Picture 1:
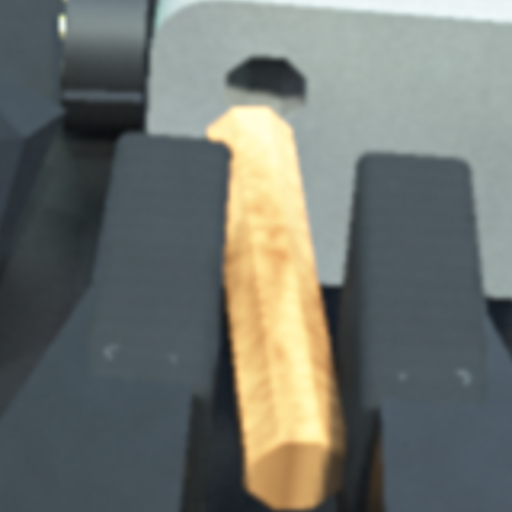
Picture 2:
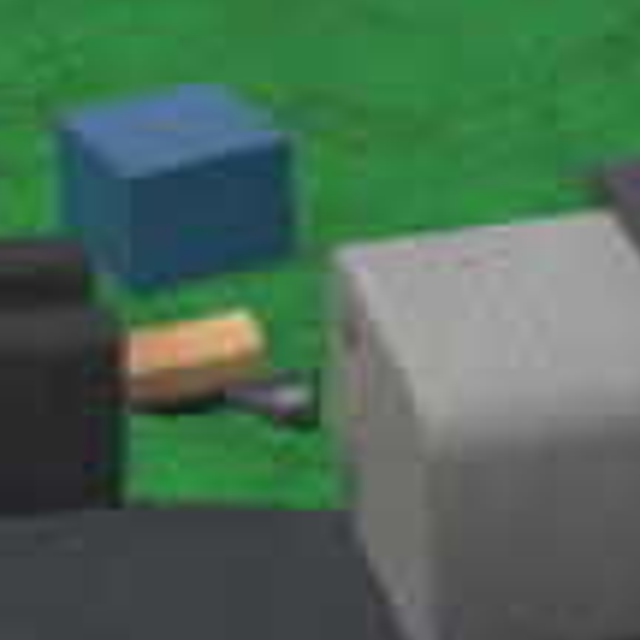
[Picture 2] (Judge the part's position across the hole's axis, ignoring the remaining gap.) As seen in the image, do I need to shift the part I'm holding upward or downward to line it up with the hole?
downward

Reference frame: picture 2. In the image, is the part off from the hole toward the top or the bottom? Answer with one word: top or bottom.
top

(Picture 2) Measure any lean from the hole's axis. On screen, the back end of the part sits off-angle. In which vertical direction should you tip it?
Up

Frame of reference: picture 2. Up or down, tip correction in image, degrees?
Down 3°

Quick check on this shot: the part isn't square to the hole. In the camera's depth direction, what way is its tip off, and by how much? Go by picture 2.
Away from the camera, 7°

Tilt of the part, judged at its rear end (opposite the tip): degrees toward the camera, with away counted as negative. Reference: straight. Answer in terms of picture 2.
7°
